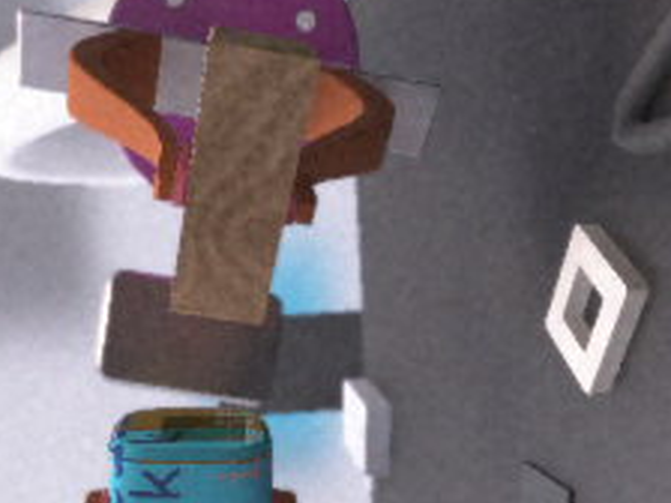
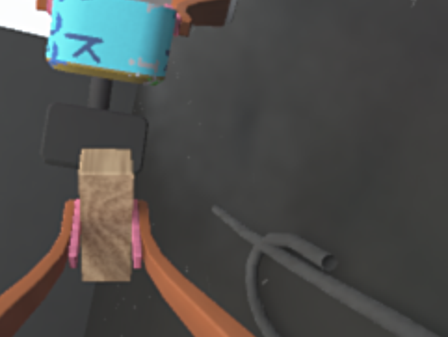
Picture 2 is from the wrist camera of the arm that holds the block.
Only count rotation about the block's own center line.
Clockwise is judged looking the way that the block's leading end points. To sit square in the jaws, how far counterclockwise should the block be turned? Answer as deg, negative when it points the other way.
0.0
